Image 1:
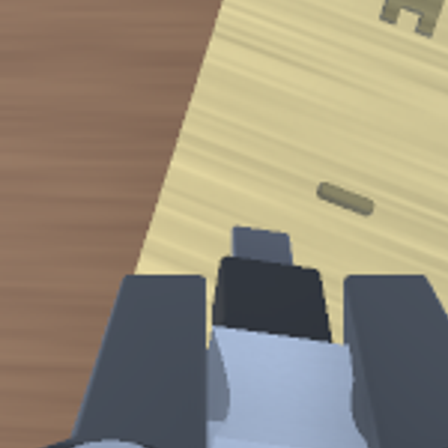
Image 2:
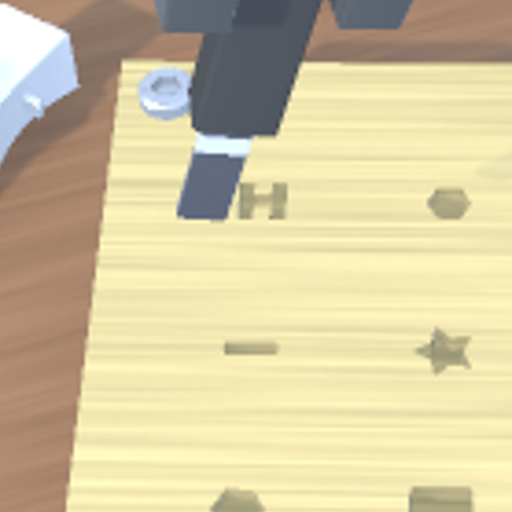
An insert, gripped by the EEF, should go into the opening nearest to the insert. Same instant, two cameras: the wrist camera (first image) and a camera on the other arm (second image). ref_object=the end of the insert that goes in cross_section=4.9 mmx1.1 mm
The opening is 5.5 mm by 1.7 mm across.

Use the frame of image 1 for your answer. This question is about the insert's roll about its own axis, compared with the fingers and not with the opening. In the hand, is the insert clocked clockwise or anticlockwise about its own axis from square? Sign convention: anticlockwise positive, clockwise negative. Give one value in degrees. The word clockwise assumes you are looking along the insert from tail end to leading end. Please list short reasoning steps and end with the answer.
Across its leading end, its midline runs from (231, 230) to (288, 239)
Square in the fingers, that would run from (231, 234) to (289, 234)
So it's rolled about 9° clockwise
=> -9
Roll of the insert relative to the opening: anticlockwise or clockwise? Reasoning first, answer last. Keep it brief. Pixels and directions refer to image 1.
Across its leading end, its midline runs from (231, 230) to (288, 239)
Matched to the opening, that would run from (232, 226) to (287, 243)
So it's rolled about 9° anticlockwise
=> Anticlockwise
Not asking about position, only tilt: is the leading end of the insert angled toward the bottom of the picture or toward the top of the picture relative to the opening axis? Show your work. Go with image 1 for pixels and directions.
Leading end at (260, 234)
30 mm back along its center line: (273, 367)
If it were straight, that would be at (157, 332)
The difference has a component of 30.9 px toward the bottom of the picture
At about 13.93 px/mm, that's 30.9 / 13.93 = 2.2 mm
Its tail end leans asin(2.2 / 30) = 4° that way, so its leading end points toward the top of the picture
=> Up
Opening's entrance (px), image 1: (345, 199)
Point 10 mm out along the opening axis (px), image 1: (322, 222)
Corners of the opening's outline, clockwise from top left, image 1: (320, 179), (376, 201), (370, 218), (314, 196)
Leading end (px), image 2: (200, 215)
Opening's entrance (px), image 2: (250, 348)
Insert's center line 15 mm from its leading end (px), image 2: (233, 111)
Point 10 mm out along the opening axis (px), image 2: (243, 288)
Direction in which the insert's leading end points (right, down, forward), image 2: [-0.25, 0.50, 0.83]
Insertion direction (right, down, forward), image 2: [0.03, 0.52, 0.86]
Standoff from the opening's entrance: 20.9 mm
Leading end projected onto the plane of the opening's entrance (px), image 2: (219, 346)
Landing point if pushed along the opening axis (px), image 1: (313, 184)
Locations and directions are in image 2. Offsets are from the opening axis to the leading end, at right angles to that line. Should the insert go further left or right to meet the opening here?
right
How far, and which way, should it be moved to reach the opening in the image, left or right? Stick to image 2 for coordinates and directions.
3.2 mm right
